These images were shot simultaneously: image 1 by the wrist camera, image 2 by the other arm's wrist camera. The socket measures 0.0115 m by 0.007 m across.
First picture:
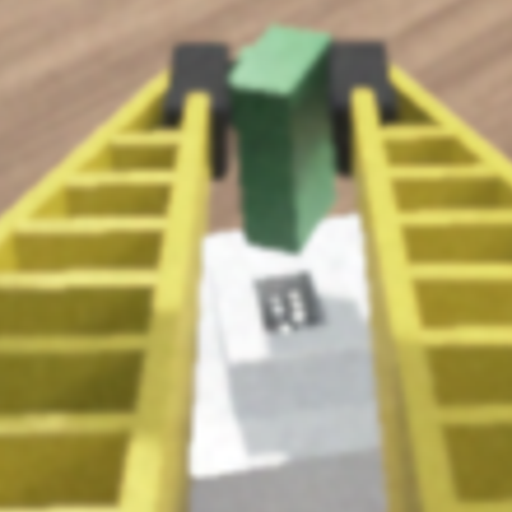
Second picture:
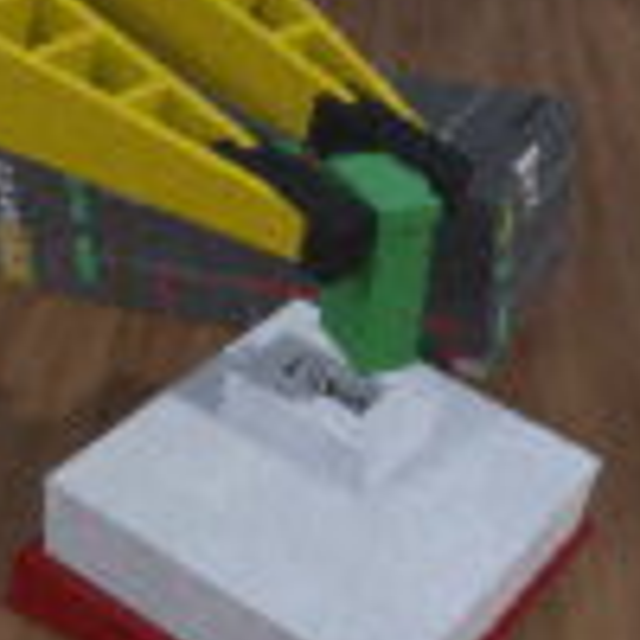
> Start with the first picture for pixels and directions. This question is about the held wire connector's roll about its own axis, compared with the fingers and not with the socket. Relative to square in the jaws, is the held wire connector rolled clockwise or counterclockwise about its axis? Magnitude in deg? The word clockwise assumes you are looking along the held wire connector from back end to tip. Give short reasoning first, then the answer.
Across its tip, its midline runs from (263, 220) to (318, 230)
Square in the fingers, that would run from (261, 227) to (320, 223)
So it's rolled about 23° clockwise
Final answer: clockwise, 23°
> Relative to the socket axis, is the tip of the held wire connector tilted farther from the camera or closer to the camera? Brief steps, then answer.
Tip at (291, 225)
20 mm back along its center line: (280, 67)
If it were straight, that would be at (276, 59)
The difference has a component of 7.4 px closer to the camera
At about 4.02 px/mm, that's 7.4 / 4.02 = 1.8 mm
Its back end leans asin(1.8 / 20) = 5° that way, so its tip points farther from the camera
Final answer: farther
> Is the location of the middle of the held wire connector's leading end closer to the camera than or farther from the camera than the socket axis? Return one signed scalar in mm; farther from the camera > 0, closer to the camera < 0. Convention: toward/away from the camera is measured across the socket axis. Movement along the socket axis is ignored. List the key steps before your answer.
The first picture: tip at (291, 225), socket at (288, 300)
The second picture: tip at (364, 348), socket at (336, 379)
Let g be the gap along the axis, d the offset away from the first picture's camera, and s the offset to the right in the first picture
s ≈ 1.0 mm
In the first picture it looks 8.0 mm out along the axis: 0.84 g + 0.54 d = 8.0
In the second picture it looks 2.4 mm across the axis (right is positive): 0.84 d - 0.54 s = 2.4
Solving: g = 7.3 mm, d = 3.5 mm
Final answer: 3.5
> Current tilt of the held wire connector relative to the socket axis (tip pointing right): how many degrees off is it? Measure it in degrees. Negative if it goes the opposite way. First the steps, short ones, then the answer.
Tip at (291, 225)
20 mm back along its center line: (280, 67)
If it were straight, that would be at (276, 59)
The difference has a component of 2.5 px right
At about 9.61 px/mm, that's 2.5 / 9.61 = 0.3 mm
Its back end leans asin(0.3 / 20) = 1° that way, so its tip points left
Final answer: -1
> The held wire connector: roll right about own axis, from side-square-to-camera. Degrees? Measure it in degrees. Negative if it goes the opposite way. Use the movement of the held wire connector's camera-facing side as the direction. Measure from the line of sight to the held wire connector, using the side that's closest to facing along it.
-24
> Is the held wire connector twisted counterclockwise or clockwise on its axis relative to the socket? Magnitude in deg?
clockwise, 31°
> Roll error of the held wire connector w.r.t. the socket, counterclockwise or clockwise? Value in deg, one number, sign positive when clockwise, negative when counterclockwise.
31
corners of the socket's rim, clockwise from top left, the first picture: (250, 277), (311, 269), (328, 324), (263, 334)
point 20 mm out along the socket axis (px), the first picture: (273, 137)
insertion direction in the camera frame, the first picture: [0.08, 0.92, 0.38]
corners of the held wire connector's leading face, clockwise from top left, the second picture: (317, 327), (368, 317), (413, 369), (360, 380)
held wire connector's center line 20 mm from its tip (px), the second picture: (382, 189)
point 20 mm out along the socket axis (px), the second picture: (366, 235)
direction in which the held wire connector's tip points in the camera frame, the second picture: [-0.08, 0.76, 0.65]
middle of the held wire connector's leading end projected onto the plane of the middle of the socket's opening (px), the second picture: (353, 398)
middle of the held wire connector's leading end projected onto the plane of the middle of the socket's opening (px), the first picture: (296, 282)
